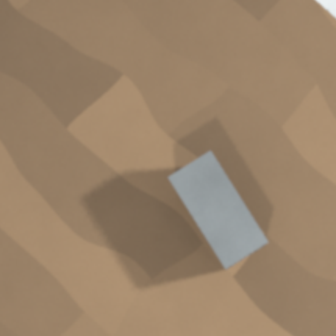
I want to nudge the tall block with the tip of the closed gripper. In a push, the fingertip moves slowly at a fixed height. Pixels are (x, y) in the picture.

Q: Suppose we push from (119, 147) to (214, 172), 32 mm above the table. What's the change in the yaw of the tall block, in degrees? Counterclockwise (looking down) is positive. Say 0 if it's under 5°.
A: -23
